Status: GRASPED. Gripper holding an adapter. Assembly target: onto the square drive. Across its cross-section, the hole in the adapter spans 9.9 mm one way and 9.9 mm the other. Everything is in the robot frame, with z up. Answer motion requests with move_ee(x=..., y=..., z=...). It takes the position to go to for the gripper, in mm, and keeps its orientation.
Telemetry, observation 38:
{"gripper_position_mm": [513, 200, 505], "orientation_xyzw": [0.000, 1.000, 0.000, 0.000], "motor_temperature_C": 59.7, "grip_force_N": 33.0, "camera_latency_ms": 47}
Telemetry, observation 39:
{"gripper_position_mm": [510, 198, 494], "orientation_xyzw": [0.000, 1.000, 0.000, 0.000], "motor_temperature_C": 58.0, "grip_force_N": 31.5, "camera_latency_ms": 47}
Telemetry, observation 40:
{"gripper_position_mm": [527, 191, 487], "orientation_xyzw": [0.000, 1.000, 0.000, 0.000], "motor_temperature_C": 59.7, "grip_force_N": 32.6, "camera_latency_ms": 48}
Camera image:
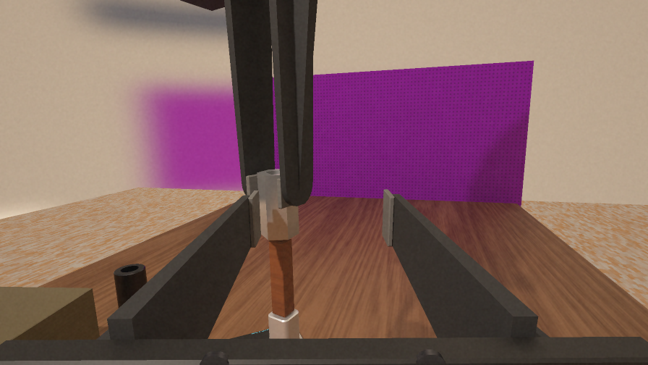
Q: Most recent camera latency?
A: 48 ms
